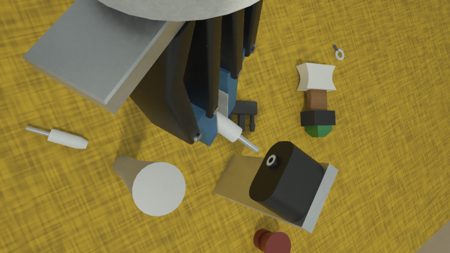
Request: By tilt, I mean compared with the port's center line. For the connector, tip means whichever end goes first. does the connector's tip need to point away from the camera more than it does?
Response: yes
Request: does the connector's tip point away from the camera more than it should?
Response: no
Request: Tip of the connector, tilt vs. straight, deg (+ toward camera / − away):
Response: 4°
